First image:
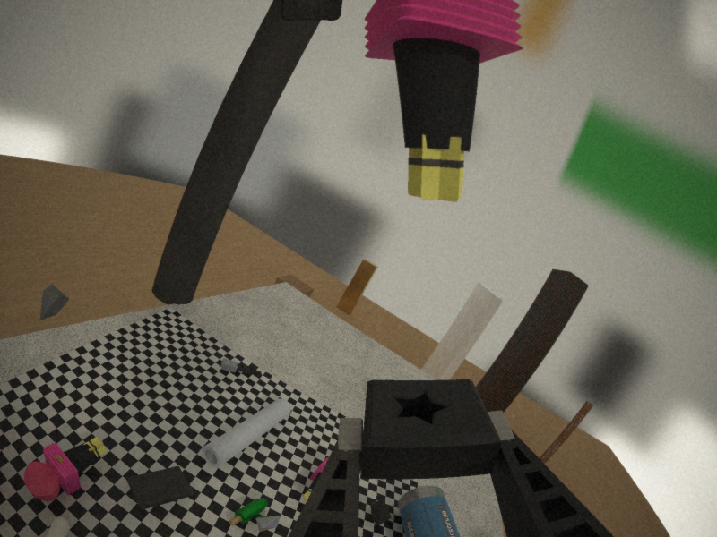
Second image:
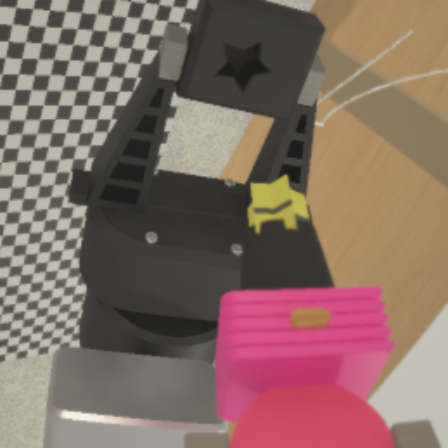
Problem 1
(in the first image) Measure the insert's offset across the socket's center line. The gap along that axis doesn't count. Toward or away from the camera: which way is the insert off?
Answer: Toward the camera

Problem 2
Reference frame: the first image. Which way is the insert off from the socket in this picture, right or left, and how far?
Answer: Right, 0.6 mm

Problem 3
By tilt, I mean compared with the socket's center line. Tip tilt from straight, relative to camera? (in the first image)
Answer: 10° away from the camera.

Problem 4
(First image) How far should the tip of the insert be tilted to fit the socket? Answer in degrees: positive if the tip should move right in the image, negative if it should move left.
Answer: +2°

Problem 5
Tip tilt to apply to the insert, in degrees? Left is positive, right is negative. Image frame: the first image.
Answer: -2°

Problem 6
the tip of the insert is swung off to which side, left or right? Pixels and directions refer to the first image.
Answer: left
